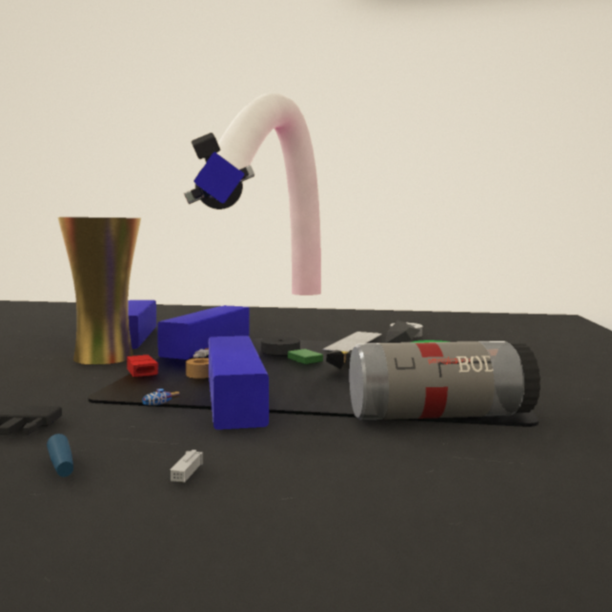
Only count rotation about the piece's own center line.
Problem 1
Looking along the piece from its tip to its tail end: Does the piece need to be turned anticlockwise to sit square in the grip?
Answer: No
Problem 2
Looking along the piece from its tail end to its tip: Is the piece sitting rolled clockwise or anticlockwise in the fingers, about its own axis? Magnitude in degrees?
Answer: 30 degrees clockwise
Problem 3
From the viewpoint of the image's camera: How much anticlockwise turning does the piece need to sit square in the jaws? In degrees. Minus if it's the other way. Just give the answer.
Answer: -30
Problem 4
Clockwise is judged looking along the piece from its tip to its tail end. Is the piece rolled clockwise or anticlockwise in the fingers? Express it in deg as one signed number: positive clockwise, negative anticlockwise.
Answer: -30
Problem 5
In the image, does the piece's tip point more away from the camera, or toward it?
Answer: Toward
